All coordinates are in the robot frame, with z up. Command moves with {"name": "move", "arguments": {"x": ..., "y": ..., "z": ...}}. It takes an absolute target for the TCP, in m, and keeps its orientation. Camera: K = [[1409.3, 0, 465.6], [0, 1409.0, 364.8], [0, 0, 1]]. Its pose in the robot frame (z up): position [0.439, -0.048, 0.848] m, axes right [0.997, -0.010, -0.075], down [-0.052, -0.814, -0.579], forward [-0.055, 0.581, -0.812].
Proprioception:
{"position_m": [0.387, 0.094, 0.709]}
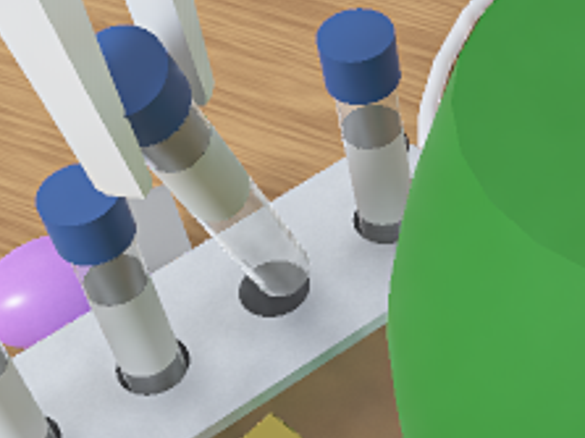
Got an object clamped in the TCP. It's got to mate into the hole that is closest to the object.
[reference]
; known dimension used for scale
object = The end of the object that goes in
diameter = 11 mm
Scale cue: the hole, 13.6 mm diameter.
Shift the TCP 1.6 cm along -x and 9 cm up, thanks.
{"name": "move", "arguments": {"x": 0.371, "y": 0.094, "z": 0.799}}
